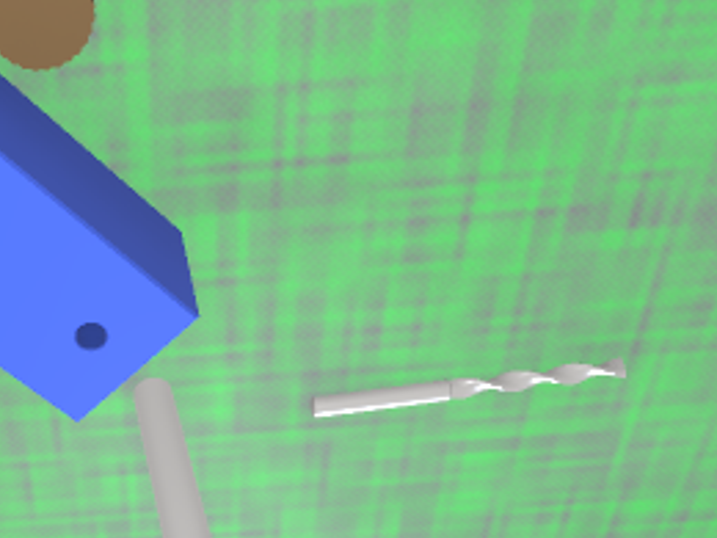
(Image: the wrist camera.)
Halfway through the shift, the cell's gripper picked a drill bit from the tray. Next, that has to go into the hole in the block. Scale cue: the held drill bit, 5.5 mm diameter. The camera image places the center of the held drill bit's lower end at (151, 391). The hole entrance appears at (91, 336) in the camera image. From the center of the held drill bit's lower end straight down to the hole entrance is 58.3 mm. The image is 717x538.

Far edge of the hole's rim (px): (92, 349)
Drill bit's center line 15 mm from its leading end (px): (167, 457)
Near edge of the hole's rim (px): (89, 323)
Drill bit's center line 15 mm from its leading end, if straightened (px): (160, 459)
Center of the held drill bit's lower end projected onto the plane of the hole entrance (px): (129, 211)
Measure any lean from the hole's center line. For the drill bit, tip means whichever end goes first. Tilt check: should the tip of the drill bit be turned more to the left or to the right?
right
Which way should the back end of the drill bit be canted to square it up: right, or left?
It should be canted left.
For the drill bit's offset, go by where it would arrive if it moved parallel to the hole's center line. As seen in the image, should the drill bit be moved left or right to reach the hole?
Left
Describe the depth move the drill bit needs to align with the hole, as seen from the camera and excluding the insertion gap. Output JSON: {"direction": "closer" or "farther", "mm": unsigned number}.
{"direction": "farther", "mm": 28}
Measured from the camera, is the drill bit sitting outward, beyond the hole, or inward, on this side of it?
Inward
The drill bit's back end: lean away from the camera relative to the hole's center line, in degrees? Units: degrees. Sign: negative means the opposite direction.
-1
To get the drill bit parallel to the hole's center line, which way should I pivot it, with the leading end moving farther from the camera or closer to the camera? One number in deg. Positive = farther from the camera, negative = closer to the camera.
-1
